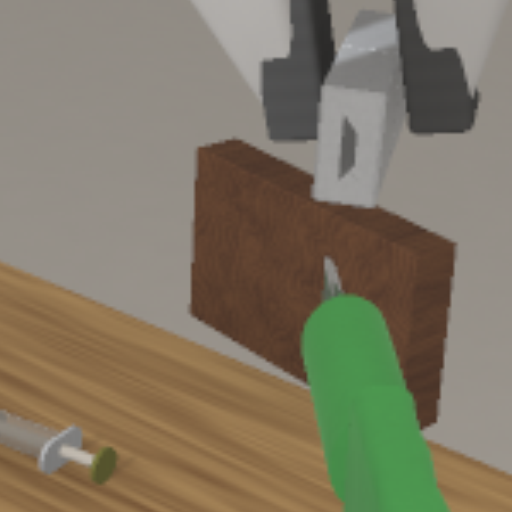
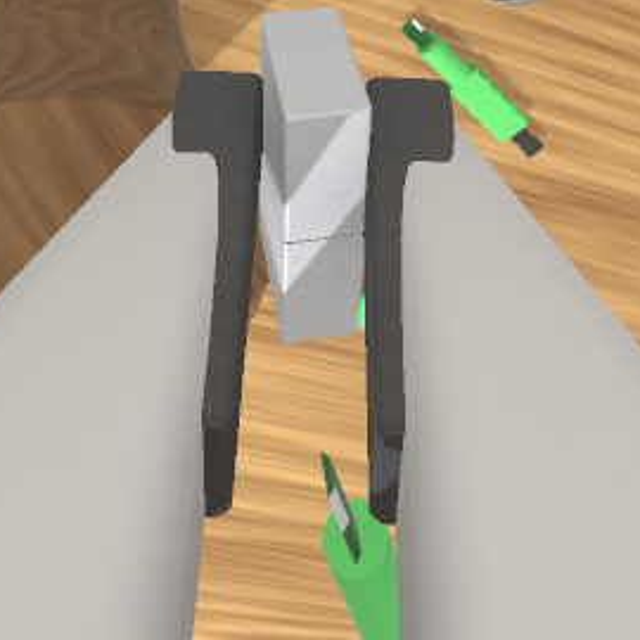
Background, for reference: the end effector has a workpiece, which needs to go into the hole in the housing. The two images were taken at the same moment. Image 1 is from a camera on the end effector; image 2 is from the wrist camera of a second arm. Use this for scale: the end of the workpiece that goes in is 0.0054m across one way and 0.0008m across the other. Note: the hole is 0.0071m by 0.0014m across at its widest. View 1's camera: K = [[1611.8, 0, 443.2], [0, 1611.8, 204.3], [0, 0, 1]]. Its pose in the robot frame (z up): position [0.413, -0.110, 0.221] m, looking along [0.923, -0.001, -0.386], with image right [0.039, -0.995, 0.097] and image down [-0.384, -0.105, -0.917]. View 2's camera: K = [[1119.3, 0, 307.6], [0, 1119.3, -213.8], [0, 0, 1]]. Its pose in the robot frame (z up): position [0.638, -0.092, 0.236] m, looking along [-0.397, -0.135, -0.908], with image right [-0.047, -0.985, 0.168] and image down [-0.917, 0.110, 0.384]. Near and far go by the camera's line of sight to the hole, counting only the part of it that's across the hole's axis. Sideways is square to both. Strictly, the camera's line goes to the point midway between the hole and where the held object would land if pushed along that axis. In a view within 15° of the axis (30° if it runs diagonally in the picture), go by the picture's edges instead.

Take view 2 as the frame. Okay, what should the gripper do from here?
Swing the workpiece's rear end 17 degrees left, pivoting on its tip. Shift the workpiece 0.26 cm left and 0.06 cm toward the camera. Then guide it straight in.
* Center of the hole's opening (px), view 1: [348, 149]
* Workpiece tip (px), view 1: [328, 281]
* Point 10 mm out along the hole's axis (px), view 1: [331, 191]
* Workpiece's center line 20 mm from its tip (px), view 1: [361, 402]
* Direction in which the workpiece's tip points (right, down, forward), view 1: [-0.18, -0.39, 0.90]
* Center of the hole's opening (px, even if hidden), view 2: [306, 279]
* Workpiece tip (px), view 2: [328, 473]
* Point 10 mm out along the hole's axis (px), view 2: [304, 357]
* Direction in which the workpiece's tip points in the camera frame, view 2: [-0.27, -0.87, -0.41]
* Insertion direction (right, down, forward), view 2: [0.02, -0.90, -0.43]
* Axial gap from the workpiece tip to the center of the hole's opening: 2.72 cm
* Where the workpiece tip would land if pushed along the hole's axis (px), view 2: [337, 275]
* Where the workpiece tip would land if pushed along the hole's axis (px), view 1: [375, 152]

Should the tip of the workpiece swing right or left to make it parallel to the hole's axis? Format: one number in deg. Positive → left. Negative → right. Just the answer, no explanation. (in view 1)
-15
